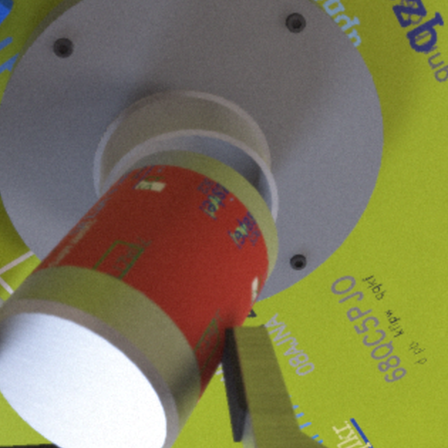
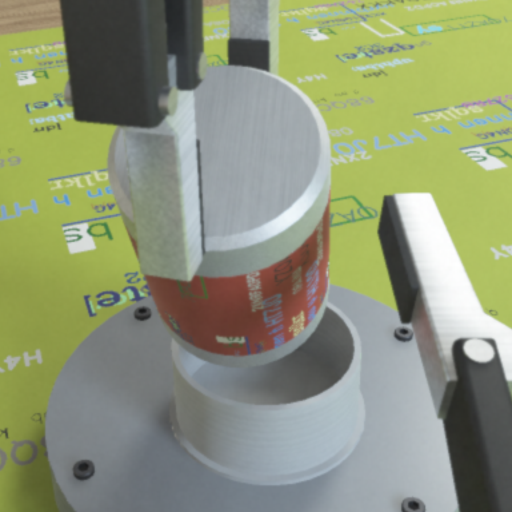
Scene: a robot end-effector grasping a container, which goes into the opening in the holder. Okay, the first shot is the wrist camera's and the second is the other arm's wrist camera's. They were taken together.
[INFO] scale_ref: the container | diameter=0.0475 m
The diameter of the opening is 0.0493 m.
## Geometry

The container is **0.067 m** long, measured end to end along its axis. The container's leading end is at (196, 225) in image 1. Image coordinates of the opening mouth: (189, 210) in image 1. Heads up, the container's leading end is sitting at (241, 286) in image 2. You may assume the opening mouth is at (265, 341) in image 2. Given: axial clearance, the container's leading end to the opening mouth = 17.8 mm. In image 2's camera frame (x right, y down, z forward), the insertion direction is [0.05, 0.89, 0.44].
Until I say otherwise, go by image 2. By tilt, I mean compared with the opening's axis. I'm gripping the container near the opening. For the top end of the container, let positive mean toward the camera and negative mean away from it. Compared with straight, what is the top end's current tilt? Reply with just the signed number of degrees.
28

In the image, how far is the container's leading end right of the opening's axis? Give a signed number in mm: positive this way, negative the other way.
-6.3

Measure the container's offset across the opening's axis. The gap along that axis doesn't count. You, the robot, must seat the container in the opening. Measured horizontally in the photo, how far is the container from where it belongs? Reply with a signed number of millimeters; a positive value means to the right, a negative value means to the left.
-6.3 mm

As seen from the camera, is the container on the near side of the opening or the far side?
far

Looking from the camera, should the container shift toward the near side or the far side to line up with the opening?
Near side

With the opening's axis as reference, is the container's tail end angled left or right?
left

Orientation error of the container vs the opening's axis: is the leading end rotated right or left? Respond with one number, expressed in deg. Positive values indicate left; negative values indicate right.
-3
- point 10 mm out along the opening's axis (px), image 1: (192, 229)
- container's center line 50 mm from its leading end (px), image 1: (109, 343)
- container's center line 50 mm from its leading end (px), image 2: (223, 188)
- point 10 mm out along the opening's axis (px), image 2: (264, 313)
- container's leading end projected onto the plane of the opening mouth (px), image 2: (242, 338)
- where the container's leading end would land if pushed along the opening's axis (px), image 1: (190, 191)
